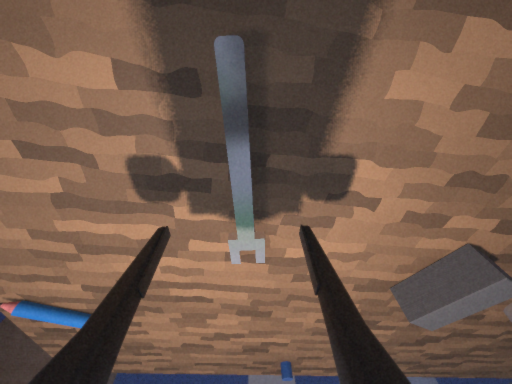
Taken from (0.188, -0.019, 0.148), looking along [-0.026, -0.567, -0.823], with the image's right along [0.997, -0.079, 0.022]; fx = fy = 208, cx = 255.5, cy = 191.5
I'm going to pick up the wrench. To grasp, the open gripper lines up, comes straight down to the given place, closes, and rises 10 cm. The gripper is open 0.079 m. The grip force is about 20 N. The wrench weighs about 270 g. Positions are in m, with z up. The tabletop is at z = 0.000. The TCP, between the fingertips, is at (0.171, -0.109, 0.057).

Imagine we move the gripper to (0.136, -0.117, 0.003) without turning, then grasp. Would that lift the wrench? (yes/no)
no

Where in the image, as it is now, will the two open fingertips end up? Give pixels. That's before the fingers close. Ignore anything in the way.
(153, 194) and (246, 194)

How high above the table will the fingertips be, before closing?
0.003 m

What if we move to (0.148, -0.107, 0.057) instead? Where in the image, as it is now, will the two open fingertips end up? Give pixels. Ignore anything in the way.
(131, 231) and (262, 229)
